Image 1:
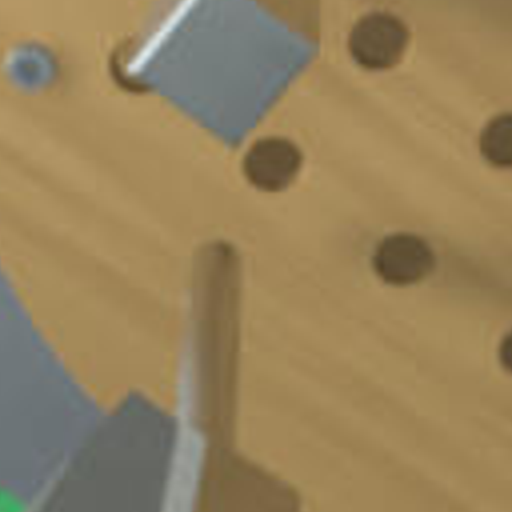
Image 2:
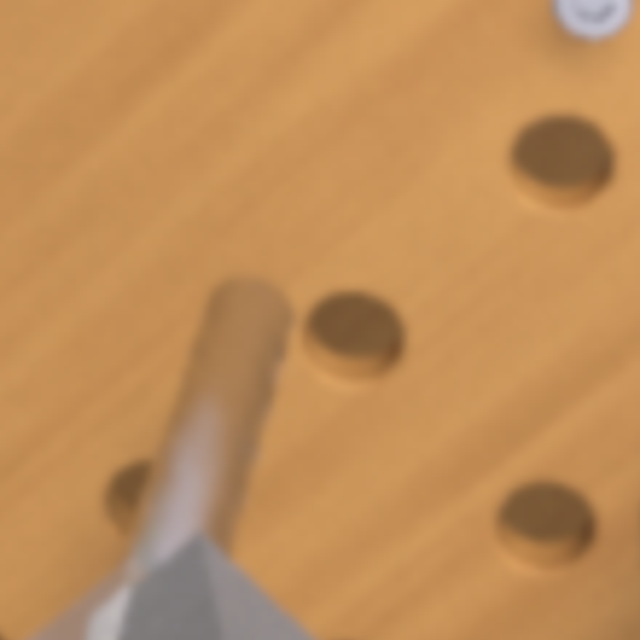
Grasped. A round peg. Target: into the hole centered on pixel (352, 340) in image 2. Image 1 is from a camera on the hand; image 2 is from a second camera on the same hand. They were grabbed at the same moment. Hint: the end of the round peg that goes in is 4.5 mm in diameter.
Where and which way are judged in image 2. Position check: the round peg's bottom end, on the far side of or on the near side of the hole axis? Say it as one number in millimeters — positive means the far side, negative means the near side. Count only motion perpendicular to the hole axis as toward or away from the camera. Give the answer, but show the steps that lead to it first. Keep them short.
Image 2: tip at (249, 315), hole at (352, 340)
Image 1: tip at (216, 263), hole at (275, 166)
Let g be the gap along the axis, d the offset away from image 2's camera, and s the offset to the right in image 2
s ≈ -5.5 mm
In image 2 it looks -0.5 mm out along the axis: 0.46 g + 0.88 d + 0.03 s = -0.5
In image 1 it looks -4.3 mm across the axis (right is positive): 1.0 d - 0.07 s = -4.3
Solving: g = 8.2 mm, d = -4.7 mm
So: -4.7

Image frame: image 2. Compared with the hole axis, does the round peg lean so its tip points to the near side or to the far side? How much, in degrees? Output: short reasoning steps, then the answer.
Tip at (249, 315)
10 mm back along its center line: (218, 419)
If it were straight, that would be at (228, 414)
The difference has a component of 7.5 px to the far side
At about 19.1 px/mm, that's 7.5 / 19.1 = 0.4 mm
Its back end leans asin(0.4 / 10) = 2° that way, so its tip points to the near side
So: Near side, 2 degrees

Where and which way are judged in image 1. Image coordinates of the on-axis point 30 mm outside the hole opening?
(259, 338)

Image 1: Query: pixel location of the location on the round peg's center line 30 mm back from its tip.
(201, 489)

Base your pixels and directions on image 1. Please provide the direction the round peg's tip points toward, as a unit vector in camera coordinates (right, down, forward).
[-0.03, -0.32, 0.95]

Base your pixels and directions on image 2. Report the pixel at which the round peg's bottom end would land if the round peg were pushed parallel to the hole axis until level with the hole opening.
(264, 243)

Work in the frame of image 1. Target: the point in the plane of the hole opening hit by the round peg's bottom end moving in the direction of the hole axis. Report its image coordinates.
(222, 220)

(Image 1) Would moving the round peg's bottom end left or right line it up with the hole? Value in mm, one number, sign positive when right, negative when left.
4.1

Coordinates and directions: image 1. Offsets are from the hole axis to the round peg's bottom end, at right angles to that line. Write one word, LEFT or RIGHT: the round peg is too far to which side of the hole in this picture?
LEFT

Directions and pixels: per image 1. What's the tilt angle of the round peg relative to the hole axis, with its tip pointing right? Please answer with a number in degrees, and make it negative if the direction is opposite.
-3
